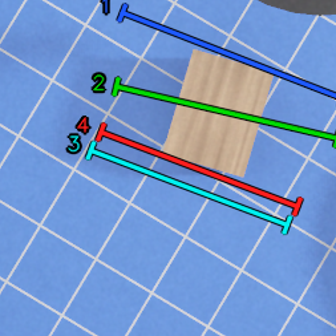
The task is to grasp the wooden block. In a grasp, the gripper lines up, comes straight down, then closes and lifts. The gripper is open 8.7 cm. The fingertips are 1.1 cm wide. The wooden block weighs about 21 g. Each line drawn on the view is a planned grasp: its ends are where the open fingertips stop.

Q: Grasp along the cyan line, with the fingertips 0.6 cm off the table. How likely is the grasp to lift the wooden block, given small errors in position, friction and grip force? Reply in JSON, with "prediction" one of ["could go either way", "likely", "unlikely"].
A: {"prediction": "unlikely"}
